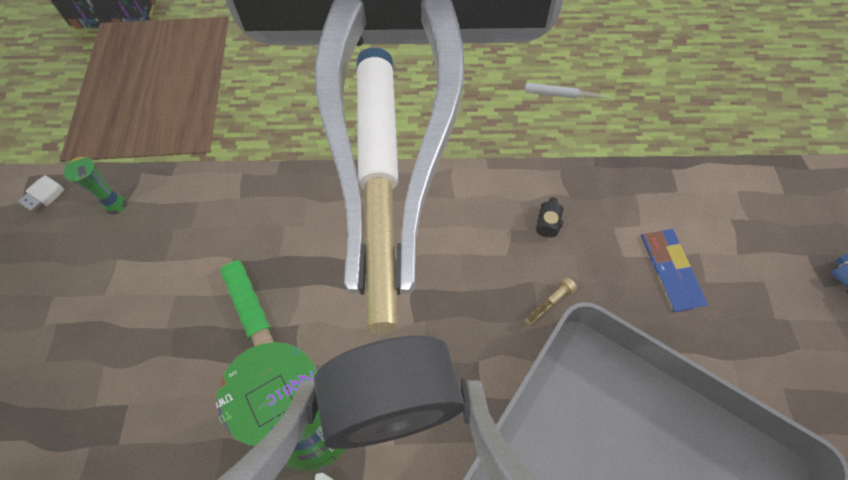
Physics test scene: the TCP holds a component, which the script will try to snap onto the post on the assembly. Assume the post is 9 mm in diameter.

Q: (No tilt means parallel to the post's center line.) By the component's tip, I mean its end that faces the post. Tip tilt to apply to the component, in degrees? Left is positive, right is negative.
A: -11°
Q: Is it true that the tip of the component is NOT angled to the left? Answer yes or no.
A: no
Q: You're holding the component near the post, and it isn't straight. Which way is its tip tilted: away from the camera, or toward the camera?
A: away
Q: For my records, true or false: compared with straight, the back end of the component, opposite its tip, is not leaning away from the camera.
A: True
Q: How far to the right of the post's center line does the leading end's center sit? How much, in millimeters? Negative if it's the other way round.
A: 0
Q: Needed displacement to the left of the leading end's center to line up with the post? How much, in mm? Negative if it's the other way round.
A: 0
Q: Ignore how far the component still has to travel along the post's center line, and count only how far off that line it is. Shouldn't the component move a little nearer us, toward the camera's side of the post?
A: No
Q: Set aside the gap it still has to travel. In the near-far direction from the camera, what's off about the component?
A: It's too near the camera.
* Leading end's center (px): (381, 362)
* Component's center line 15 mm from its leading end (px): (394, 418)
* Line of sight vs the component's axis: 73°
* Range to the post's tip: 15.3 cm
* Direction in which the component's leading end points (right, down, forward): [-0.26, -0.84, 0.47]
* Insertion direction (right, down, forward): [-0.07, -0.88, 0.47]
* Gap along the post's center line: 10 mm
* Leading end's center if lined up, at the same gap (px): (383, 366)
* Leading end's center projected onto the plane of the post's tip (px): (380, 325)
